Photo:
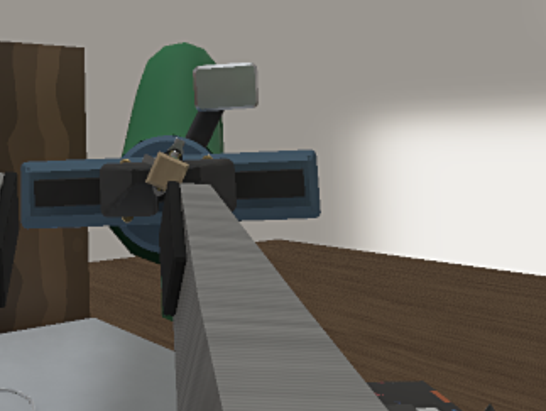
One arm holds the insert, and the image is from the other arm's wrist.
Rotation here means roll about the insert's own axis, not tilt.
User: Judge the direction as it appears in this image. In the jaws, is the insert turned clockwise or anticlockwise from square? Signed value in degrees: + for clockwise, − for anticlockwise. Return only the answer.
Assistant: 26

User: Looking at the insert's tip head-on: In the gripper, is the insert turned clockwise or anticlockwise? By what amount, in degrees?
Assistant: 26° clockwise
